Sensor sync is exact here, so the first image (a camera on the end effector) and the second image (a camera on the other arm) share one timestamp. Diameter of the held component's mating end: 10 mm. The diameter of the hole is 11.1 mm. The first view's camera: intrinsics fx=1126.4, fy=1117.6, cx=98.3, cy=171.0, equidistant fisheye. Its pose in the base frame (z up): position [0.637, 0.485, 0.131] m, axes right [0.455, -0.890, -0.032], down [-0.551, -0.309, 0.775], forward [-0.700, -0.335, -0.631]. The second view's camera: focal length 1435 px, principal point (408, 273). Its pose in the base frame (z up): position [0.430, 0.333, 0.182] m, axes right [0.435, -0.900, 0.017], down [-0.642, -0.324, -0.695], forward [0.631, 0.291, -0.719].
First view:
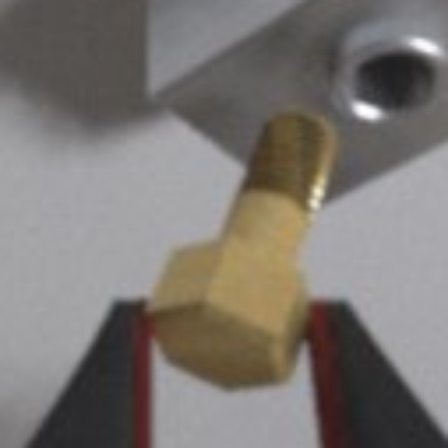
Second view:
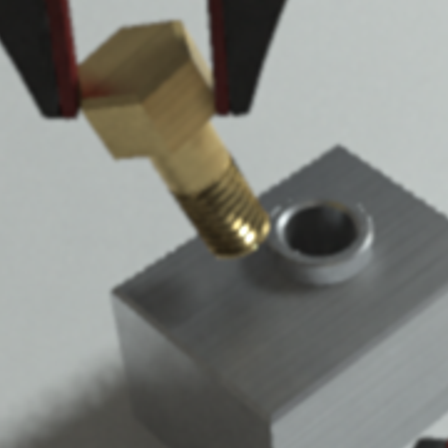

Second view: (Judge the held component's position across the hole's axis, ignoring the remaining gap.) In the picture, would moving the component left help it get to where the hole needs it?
No
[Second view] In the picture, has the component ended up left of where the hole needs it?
Yes
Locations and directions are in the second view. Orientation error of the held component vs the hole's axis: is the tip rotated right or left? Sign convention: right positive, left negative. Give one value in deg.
21
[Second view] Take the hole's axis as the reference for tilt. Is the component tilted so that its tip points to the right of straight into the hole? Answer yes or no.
yes
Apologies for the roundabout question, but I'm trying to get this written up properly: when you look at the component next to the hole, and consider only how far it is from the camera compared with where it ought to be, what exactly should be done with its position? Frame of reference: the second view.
Move it farther from the camera
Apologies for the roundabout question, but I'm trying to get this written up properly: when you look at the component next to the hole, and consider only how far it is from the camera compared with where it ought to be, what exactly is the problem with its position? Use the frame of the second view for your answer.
It's too close to the camera
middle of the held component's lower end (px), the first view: (301, 135)
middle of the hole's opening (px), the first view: (391, 85)
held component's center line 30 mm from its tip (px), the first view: (226, 326)
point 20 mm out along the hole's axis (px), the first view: (415, 211)
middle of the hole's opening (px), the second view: (319, 228)
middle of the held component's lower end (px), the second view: (239, 234)
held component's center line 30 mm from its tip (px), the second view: (142, 81)
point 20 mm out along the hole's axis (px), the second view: (315, 124)
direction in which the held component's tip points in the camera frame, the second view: [0.33, 0.64, 0.69]
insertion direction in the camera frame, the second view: [-0.02, 0.69, 0.72]
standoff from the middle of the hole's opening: 4.0 mm
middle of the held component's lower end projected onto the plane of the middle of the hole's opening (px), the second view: (241, 254)
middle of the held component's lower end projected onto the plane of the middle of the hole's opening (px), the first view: (299, 112)
